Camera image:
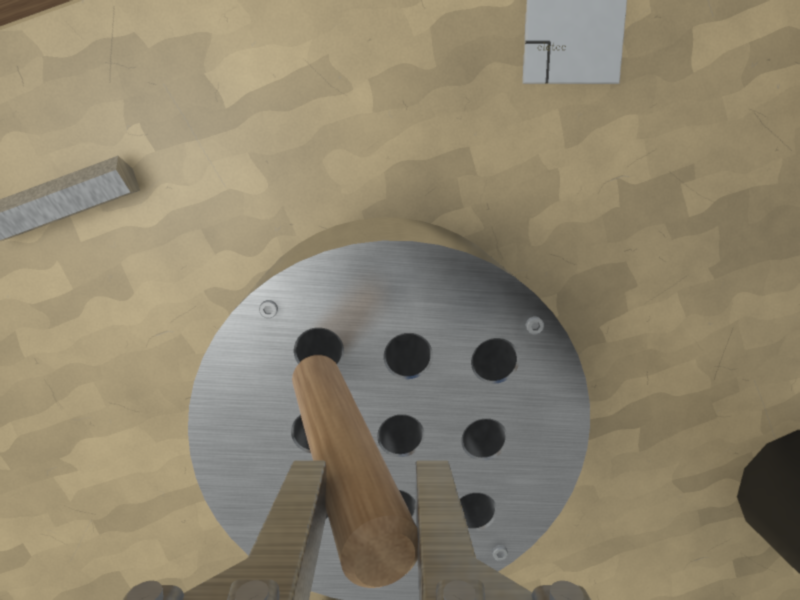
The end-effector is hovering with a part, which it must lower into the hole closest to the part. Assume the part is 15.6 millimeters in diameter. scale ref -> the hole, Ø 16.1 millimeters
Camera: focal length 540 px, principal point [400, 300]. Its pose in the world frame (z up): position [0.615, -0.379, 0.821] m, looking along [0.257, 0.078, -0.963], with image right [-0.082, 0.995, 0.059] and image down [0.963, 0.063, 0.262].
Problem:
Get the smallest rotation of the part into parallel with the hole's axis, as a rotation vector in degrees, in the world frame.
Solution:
[14, 1, 0]

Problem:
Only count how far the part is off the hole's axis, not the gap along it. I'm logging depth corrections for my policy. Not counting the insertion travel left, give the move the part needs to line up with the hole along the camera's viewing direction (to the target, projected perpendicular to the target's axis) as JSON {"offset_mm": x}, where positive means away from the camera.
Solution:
{"offset_mm": -3.7}

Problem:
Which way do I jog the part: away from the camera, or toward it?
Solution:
toward

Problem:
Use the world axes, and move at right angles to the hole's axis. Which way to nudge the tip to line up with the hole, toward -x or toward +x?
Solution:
-x

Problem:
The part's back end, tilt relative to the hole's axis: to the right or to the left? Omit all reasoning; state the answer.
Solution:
Right

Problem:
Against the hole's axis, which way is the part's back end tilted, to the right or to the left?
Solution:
Right

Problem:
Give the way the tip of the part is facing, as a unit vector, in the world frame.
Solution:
[0.01, -0.23, -0.97]

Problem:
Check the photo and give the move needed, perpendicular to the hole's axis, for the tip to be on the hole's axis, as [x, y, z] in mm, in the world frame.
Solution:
[-3.8, -0.1, 0.0]

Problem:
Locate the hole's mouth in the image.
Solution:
[319, 351]

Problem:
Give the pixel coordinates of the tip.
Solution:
[315, 375]

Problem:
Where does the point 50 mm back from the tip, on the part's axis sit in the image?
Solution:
[345, 455]

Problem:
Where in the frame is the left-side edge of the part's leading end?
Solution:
[298, 373]

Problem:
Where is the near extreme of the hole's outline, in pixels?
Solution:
[324, 330]

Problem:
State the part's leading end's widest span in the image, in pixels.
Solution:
36 px

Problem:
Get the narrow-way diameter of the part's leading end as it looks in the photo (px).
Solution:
32 px

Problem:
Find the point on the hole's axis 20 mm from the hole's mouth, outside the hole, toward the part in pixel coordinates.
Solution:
[313, 373]

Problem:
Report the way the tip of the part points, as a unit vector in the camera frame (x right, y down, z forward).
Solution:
[-0.29, -0.26, 0.92]

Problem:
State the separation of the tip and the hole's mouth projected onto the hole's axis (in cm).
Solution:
1.23 cm

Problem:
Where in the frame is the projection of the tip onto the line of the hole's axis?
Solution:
[315, 364]

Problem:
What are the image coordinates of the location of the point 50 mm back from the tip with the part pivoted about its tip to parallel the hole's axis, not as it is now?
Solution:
[296, 458]

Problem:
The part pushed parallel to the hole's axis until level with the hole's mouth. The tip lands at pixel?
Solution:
[318, 361]

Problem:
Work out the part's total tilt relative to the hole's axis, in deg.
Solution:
14 degrees
